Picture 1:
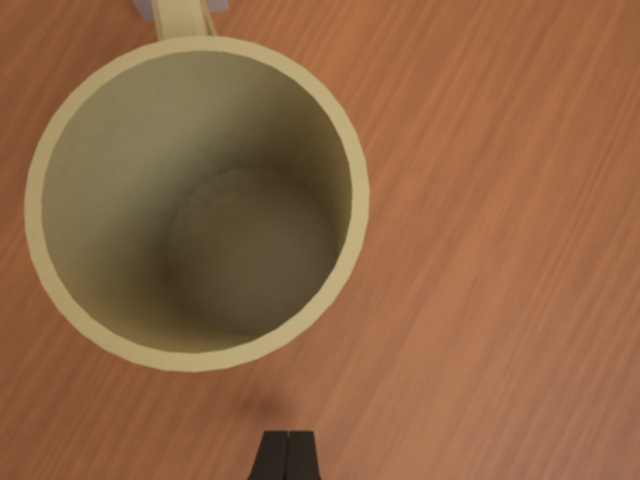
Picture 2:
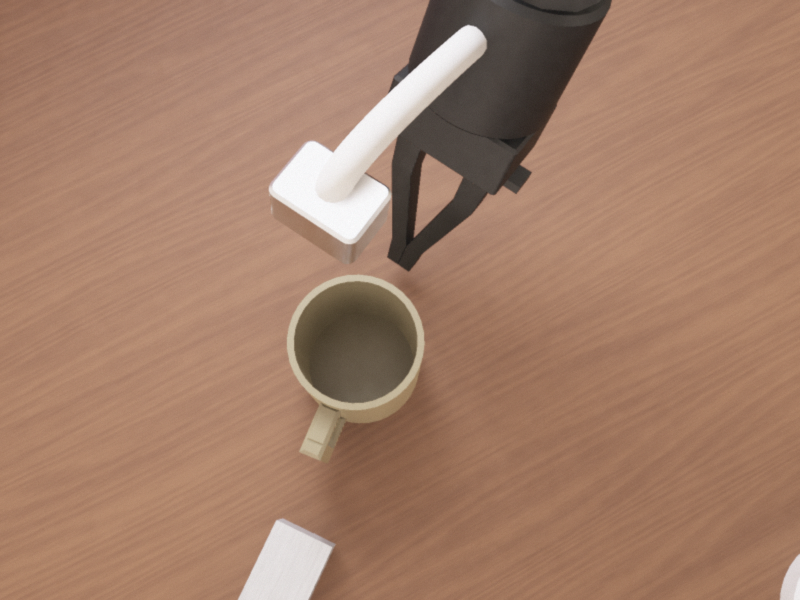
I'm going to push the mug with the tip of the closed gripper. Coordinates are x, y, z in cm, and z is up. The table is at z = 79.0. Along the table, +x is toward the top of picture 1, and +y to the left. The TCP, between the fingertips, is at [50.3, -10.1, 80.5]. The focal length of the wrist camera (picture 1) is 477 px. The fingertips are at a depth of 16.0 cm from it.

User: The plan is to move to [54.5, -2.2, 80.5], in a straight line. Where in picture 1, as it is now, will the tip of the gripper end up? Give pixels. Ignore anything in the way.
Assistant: [64, 315]

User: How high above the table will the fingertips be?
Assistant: 1.5 cm

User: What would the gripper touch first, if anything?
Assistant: Nothing

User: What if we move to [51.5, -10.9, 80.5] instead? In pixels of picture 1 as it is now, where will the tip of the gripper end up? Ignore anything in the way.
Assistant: [312, 406]

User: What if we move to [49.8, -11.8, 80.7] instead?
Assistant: [339, 461]
